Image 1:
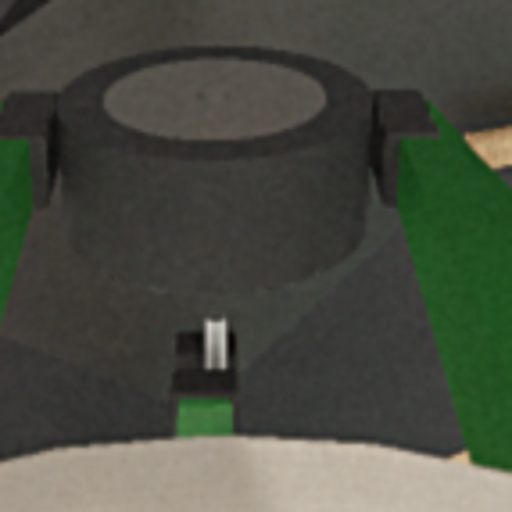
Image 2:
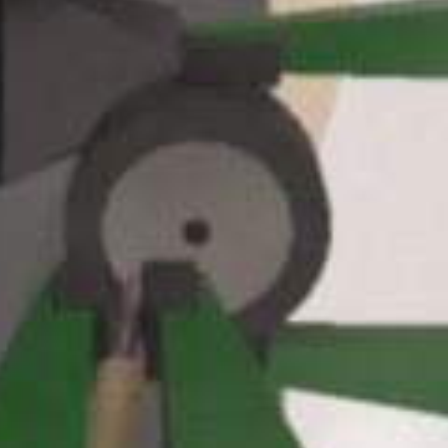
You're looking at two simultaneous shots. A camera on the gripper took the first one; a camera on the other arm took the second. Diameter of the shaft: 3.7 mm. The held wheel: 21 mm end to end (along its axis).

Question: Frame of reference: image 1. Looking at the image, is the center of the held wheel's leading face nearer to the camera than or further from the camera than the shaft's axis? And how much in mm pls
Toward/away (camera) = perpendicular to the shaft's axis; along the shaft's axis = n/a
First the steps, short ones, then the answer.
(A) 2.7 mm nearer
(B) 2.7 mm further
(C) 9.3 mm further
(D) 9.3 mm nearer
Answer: Image 1: leading end at [216, 218], shaft at [216, 316]
Image 2: leading end at [196, 232], shaft at [136, 281]
Let g be the gap along the axis, d the offset away from image 1's camera, and s the offset to the right in image 1
s ≈ 0.2 mm
In image 1 it looks 15.6 mm out along the axis: 0.84 g + 0.54 d = 15.6
In image 2 it looks 9.1 mm across the axis (right is positive): -0.98 d + 0.17 s = 9.1
Solving: g = 24.5 mm, d = -9.3 mm
Answer: D
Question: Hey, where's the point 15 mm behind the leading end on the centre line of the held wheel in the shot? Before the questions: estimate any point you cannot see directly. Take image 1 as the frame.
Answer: [215, 133]
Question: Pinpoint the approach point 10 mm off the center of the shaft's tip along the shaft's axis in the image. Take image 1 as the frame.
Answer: [215, 267]
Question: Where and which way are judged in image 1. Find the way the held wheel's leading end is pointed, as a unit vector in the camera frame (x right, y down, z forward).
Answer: [0.01, 0.95, 0.32]
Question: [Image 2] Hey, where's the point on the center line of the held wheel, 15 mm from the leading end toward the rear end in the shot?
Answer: [197, 204]
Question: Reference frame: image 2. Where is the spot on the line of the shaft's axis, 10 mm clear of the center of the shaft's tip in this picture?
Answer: [140, 259]
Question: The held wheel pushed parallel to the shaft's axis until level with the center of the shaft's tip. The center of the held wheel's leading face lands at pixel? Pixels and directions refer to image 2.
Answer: [192, 284]
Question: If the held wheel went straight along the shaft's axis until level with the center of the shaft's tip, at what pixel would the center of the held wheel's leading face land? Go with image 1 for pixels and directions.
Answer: [217, 346]
